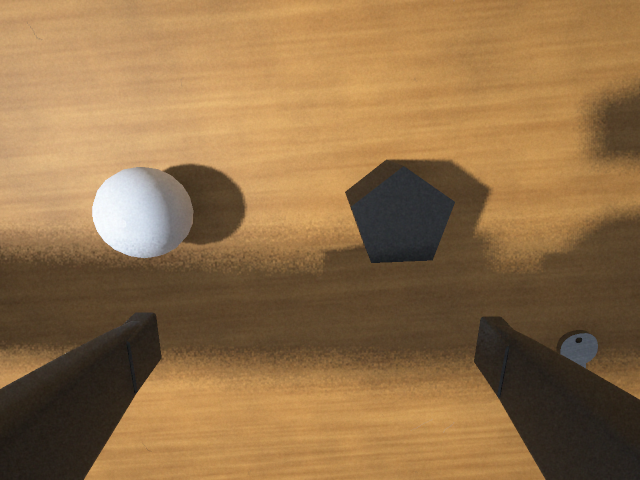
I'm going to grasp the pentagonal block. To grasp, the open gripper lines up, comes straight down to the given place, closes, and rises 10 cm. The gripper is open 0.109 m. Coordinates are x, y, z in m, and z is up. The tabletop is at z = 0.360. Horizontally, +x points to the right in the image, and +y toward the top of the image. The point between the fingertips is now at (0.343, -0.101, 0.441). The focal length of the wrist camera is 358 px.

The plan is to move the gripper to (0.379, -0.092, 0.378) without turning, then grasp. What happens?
It's held firmly, and lifts cleanly.

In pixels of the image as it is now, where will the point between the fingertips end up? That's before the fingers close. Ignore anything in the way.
(390, 253)
